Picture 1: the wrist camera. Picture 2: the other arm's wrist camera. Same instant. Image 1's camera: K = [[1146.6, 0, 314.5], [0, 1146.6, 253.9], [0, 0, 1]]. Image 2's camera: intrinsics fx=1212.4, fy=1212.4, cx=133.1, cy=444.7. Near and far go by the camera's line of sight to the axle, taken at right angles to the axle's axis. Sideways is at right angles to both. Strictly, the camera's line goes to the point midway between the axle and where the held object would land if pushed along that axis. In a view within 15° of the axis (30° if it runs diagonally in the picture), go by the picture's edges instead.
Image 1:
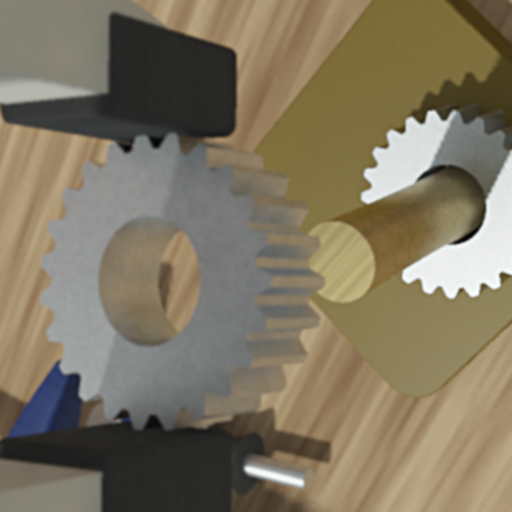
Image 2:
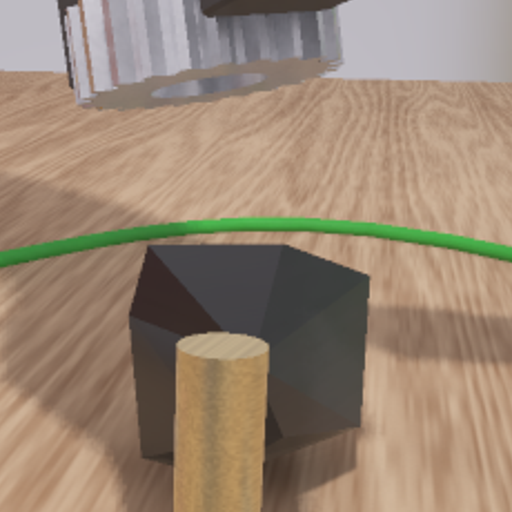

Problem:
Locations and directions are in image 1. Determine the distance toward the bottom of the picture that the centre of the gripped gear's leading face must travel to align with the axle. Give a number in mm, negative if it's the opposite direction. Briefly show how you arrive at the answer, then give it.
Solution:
Leading end at (206, 281), axle at (337, 262)
Gap along the axis ≈ 31.2 mm
Pushed straight on, it lands at (330, 225)
Its miss has a component of 35.7 px toward the top of the picture
Scale that way ≈ 7.17 px/mm
Offset = 35.7 / 7.17 = 5.0 mm
So: 5.0
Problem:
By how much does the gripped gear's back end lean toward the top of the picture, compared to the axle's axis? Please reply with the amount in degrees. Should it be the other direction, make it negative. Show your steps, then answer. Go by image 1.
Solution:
Leading end at (206, 281)
10 mm back along its center line: (149, 280)
If it were straight, that would be at (154, 304)
The difference has a component of 23.6 px toward the top of the picture
At about 9.21 px/mm, that's 23.6 / 9.21 = 2.6 mm
Its back end leans asin(2.6 / 10) = 15° that way, so its leading end points toward the bottom of the picture
So: 15
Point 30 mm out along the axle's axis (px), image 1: (220, 322)
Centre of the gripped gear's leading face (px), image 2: (209, 86)
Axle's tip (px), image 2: (222, 345)
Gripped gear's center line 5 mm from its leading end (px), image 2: (203, 43)
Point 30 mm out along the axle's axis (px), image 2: (231, 100)
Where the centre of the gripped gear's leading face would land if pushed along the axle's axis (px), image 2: (201, 335)
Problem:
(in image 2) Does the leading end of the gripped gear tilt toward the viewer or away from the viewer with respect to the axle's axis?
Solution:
Toward
